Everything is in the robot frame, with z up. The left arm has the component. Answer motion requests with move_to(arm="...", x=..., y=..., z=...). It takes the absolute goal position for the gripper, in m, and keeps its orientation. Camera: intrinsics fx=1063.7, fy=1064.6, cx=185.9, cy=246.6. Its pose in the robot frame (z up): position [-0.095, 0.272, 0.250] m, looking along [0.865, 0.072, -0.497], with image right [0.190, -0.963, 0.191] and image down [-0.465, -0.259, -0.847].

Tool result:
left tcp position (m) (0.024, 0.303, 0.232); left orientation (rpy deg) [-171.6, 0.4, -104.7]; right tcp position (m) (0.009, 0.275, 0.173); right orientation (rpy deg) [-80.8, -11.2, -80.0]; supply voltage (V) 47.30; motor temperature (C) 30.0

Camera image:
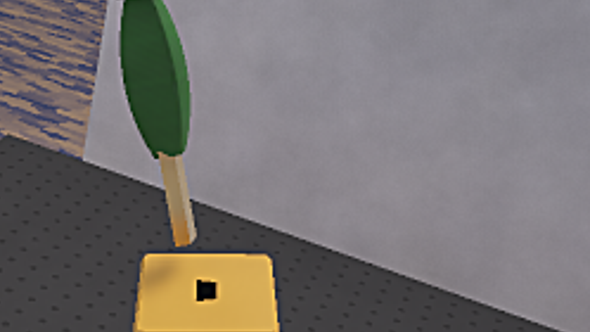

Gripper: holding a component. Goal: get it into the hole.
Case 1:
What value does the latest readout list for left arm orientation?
[-171.6, 0.4, -104.7]
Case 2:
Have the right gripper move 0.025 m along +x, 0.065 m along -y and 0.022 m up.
move_to(arm="right", x=0.034, y=0.210, z=0.195)
